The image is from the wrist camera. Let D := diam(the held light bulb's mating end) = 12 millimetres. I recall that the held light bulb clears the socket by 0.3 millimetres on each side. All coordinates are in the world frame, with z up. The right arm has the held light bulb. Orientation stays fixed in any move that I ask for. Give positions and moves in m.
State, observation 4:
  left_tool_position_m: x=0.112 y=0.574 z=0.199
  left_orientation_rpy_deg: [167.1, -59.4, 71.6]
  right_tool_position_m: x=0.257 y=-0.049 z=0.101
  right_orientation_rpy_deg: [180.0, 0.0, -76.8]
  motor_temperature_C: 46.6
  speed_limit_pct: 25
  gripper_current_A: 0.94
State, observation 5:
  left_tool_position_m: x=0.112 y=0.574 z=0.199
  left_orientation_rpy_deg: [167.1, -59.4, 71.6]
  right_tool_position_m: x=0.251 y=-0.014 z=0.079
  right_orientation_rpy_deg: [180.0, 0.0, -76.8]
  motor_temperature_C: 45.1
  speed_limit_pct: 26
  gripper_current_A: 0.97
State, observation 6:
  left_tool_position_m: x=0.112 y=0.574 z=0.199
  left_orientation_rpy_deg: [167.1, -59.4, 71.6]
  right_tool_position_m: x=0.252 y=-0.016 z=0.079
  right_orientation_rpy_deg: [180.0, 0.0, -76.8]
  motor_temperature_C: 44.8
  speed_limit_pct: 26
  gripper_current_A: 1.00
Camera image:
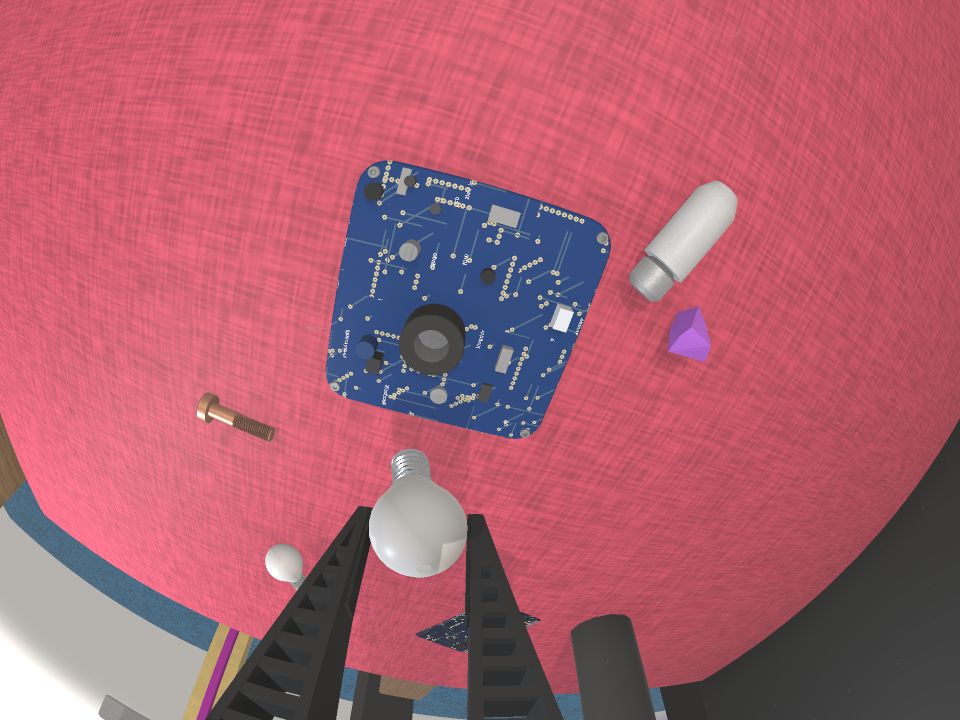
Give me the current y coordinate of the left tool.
0.574 m

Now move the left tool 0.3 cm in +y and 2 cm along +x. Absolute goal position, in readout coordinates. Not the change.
x=0.132 y=0.577 z=0.199
